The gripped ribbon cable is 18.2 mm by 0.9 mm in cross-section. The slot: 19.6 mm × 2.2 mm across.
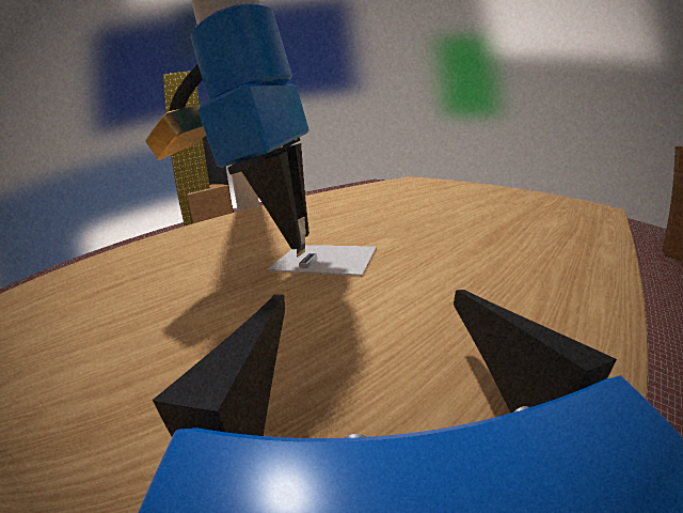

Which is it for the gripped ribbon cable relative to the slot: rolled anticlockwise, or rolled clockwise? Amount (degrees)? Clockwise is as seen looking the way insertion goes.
0°
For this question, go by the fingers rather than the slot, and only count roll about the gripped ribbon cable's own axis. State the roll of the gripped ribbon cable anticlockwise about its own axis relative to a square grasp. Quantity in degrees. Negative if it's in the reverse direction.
-6
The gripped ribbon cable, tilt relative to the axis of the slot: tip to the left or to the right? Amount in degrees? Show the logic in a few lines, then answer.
Tip at [300, 254]
30 mm back along its center line: [301, 224]
If it were straight, that would be at [296, 224]
The difference has a component of 5.1 px to the right
At about 1.07 px/mm, that's 5.1 / 1.07 = 4.8 mm
Its tail end leans asin(4.8 / 30) = 9° that way, so its tip points to the left
Answer: 9° left
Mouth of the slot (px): [308, 257]
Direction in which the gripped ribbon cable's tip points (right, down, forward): [-0.06, 0.94, 0.34]
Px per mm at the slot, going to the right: 1.0
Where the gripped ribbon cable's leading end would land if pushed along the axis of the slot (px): [301, 257]
